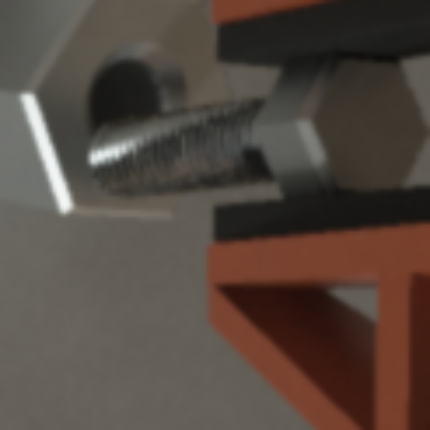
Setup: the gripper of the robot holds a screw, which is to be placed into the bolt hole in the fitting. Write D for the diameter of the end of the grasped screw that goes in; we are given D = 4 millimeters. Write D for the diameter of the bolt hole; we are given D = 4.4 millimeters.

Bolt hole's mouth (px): (137, 103)
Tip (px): (119, 159)
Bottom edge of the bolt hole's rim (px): (128, 147)
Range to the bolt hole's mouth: 11.2 cm
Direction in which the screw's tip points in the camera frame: [-0.39, 0.01, 0.92]
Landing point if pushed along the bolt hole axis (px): (113, 158)
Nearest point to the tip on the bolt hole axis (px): (143, 104)
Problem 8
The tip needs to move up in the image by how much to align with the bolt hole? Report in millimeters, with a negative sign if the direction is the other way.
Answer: 3
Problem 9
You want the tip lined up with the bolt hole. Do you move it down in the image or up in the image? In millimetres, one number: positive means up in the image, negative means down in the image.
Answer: 3
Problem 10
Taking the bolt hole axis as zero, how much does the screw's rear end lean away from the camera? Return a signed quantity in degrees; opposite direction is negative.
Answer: -2
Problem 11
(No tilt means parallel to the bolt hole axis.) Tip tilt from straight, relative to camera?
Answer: 2° away from the camera.
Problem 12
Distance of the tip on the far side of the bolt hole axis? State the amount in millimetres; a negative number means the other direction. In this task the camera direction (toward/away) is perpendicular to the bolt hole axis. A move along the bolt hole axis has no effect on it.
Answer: -1
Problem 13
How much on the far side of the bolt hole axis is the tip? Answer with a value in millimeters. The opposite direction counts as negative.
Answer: -1
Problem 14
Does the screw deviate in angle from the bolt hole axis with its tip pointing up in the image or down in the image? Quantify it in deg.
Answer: Down, 11 deg
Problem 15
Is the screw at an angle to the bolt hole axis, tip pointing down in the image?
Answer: Yes
